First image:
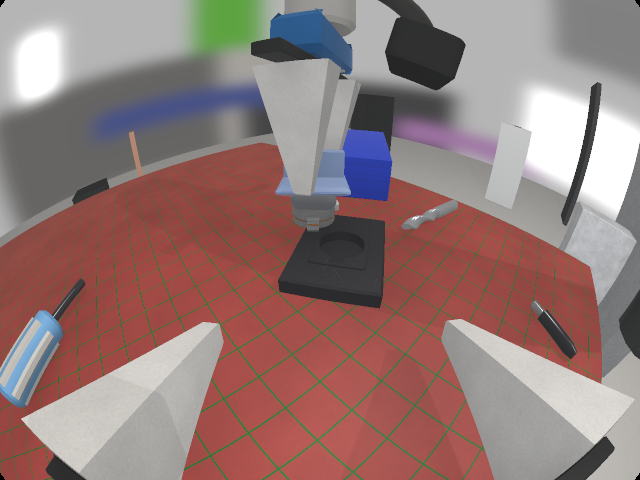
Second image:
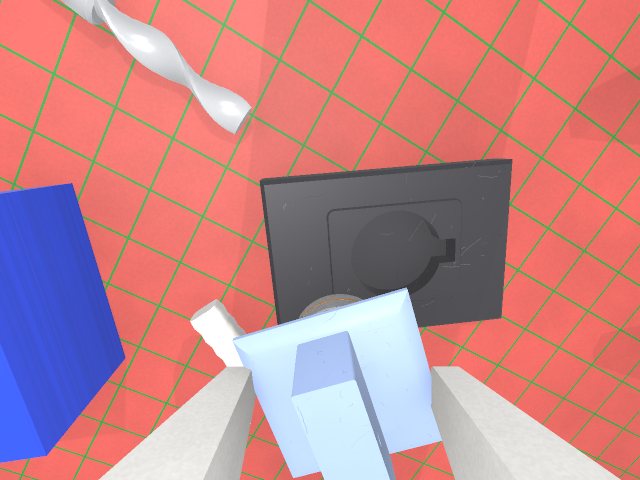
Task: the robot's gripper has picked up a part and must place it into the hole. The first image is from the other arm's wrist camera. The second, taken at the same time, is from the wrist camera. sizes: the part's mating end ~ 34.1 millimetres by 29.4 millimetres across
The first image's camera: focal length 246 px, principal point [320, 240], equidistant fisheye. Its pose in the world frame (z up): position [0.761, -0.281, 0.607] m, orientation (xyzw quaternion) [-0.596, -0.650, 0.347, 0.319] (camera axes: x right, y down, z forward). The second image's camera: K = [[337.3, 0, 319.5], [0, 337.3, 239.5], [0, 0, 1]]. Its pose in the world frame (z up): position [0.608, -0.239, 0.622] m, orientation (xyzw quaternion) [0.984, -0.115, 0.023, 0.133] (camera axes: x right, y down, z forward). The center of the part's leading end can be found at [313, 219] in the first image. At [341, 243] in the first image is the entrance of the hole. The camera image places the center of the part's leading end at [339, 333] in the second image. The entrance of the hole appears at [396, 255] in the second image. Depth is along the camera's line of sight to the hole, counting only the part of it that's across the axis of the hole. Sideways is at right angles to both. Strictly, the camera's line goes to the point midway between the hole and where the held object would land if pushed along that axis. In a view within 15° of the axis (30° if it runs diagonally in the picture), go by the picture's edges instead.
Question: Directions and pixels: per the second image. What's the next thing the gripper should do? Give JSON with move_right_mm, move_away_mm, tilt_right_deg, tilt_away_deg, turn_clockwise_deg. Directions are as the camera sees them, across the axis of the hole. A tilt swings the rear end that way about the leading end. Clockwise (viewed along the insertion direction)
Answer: {"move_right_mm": 28.2, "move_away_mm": -14.0, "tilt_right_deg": 4, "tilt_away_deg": 1, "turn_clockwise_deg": 13}
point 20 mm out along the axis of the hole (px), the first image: [343, 215]
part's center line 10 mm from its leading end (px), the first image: [313, 206]
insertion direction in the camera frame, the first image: [0.00, 0.83, 0.55]
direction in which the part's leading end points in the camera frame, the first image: [-0.01, 0.87, 0.49]
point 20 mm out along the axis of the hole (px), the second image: [418, 278]
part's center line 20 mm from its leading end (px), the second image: [343, 372]
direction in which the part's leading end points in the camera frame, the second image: [0.00, -0.27, 0.96]
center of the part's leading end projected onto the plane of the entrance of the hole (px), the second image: [338, 327]
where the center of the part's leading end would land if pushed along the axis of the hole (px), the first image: [313, 223]
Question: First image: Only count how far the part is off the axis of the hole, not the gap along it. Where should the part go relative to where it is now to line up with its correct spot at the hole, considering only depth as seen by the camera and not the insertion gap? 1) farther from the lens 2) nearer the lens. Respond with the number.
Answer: 2
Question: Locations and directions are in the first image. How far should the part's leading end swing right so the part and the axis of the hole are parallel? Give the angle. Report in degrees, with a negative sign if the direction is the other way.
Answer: 0.6
